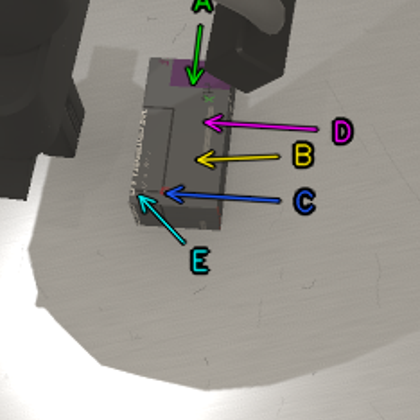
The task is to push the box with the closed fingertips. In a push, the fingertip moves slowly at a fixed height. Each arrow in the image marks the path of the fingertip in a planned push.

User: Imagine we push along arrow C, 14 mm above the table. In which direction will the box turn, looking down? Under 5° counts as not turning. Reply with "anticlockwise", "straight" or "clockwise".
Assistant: clockwise
